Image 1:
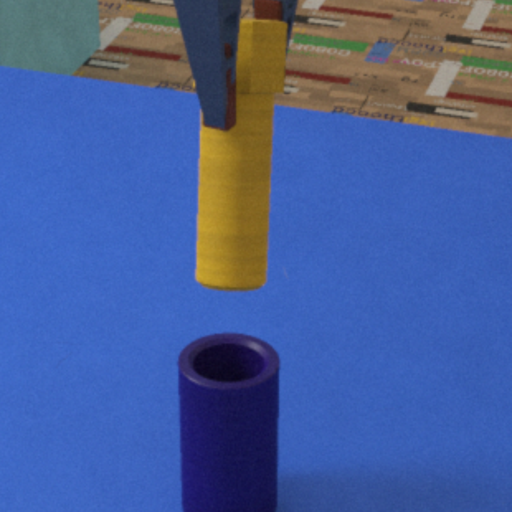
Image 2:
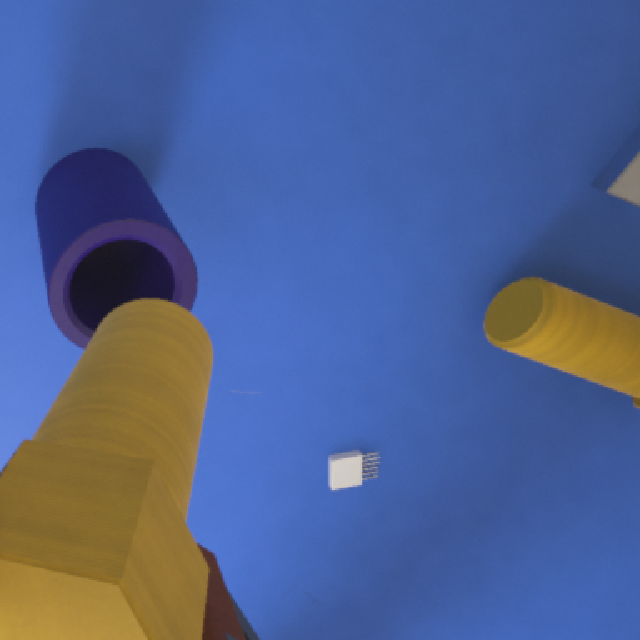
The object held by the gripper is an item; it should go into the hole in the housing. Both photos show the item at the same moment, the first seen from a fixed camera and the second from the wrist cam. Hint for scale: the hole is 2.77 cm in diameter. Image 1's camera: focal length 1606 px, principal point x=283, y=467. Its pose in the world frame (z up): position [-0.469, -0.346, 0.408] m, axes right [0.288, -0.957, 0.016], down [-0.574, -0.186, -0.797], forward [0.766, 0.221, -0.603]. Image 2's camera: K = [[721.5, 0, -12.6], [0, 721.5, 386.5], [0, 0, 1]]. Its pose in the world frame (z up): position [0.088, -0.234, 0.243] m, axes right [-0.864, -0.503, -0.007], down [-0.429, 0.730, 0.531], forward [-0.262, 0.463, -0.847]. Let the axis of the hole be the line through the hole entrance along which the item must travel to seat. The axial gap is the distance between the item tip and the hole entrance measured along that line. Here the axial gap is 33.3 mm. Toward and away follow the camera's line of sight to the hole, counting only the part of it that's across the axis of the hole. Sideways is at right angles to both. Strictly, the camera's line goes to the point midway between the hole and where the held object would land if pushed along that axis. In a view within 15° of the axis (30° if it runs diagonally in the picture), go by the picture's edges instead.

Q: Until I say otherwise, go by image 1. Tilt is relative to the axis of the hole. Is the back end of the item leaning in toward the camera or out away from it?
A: away

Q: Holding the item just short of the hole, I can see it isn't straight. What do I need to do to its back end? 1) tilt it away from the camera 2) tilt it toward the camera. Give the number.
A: 2

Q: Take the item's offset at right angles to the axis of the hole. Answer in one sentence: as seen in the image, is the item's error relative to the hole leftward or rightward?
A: Its error is rightward.

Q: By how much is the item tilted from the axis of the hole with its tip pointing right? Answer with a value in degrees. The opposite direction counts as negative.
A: -2

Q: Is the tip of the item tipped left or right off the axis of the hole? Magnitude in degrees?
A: left, 2 deg

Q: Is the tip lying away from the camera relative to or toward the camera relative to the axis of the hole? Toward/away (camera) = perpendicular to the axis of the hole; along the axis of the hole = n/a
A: toward

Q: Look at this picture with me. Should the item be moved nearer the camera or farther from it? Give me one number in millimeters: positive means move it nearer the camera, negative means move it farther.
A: -1.2 mm
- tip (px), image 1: x=231, y=285
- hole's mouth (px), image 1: x=228, y=359
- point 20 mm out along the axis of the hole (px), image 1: x=228, y=314
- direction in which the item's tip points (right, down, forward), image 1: [-0.05, 0.95, 0.30]
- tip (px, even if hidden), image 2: x=152, y=352
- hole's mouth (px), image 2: x=122, y=292
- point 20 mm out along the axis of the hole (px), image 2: x=135, y=327
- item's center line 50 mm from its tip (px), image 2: x=109, y=466
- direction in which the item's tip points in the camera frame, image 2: [0.33, -0.41, 0.85]
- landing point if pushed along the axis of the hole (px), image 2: x=128, y=289
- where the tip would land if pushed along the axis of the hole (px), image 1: x=231, y=361

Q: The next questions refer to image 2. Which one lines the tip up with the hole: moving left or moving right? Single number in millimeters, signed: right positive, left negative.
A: -1.6
